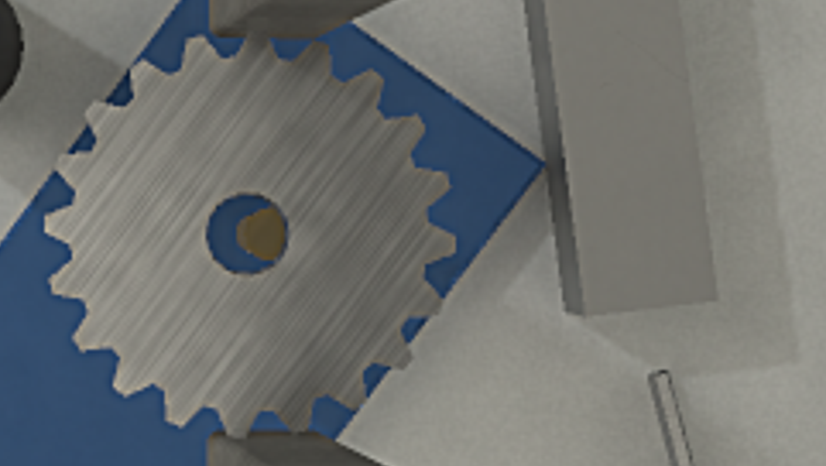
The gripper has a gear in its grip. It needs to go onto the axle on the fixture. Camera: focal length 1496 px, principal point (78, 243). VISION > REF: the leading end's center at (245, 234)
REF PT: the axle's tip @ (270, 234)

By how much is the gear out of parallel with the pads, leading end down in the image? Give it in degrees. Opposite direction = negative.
0
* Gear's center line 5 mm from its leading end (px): (246, 234)
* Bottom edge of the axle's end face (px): (270, 260)
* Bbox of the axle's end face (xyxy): [244, 207, 297, 260]
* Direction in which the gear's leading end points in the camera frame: [0.09, -0.01, 1.00]
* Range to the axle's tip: 15.2 cm
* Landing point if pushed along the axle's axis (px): (243, 234)
